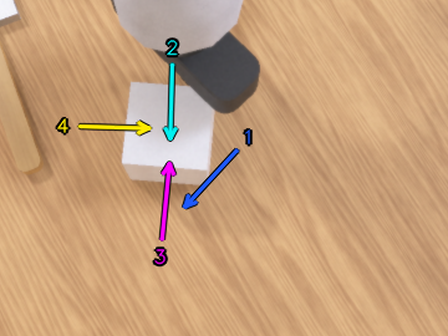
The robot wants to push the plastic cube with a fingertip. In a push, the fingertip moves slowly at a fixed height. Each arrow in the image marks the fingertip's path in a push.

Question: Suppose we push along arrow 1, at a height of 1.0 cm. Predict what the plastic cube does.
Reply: It slides, and turns clockwise by about 30° (seen from above).
